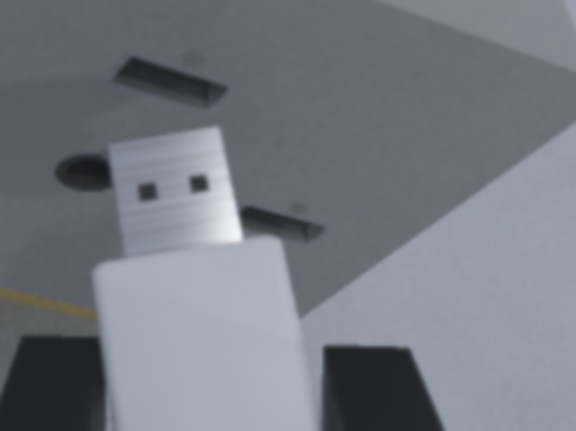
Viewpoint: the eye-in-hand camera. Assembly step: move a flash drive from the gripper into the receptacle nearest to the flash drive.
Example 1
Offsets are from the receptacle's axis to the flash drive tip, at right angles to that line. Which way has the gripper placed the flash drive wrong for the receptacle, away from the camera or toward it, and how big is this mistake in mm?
Toward the camera, 2 mm.
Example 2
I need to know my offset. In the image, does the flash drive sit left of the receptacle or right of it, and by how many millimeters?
Left of it, 1 mm
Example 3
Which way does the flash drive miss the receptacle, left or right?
left
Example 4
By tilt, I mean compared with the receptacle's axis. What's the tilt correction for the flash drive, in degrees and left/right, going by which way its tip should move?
8° right
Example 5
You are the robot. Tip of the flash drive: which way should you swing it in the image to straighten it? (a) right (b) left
a
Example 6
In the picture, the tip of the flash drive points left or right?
left
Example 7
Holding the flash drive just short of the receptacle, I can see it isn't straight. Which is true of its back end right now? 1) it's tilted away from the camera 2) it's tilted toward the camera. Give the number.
1
